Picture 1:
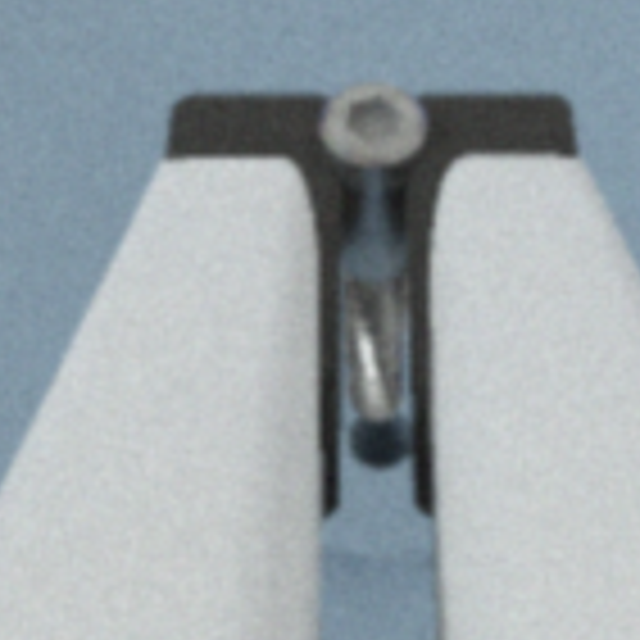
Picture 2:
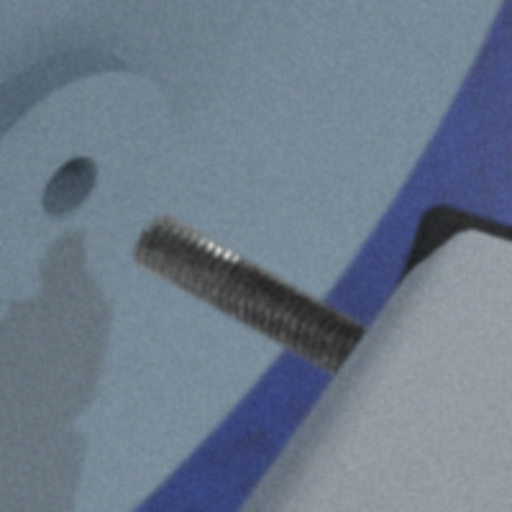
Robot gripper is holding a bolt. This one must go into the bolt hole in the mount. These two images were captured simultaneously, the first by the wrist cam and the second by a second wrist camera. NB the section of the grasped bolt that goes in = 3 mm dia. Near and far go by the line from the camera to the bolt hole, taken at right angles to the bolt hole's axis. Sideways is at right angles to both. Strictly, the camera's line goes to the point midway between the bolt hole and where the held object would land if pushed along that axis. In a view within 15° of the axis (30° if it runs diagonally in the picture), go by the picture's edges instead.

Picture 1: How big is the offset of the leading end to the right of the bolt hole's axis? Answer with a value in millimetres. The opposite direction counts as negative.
0
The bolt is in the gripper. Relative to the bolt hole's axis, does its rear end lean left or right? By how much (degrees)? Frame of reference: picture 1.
0°
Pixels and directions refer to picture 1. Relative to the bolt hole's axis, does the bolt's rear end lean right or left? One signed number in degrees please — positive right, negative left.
0
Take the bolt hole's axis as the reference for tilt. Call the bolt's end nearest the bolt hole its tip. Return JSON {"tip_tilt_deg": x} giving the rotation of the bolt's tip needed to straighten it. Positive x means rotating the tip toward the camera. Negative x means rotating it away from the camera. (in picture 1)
{"tip_tilt_deg": -8}
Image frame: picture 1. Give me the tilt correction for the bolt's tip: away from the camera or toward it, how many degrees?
Away from the camera, 8°
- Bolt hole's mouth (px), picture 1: (380, 436)
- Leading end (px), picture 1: (375, 396)
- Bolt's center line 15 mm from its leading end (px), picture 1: (374, 227)
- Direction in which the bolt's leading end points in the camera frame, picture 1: [-0.09, 0.59, 0.80]
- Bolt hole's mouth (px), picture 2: (73, 188)
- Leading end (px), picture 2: (151, 238)
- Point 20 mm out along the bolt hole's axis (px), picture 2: (378, 398)
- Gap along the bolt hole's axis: 5 mm
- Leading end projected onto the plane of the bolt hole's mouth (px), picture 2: (73, 184)
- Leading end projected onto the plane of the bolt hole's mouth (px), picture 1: (376, 437)
